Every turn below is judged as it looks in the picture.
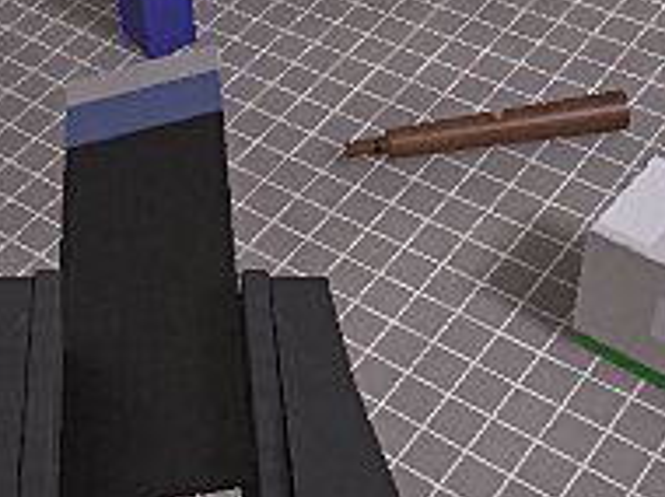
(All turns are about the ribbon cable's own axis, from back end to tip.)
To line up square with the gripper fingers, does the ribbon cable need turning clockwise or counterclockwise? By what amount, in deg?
18 degrees clockwise
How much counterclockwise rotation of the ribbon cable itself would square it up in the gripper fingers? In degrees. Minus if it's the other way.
-18
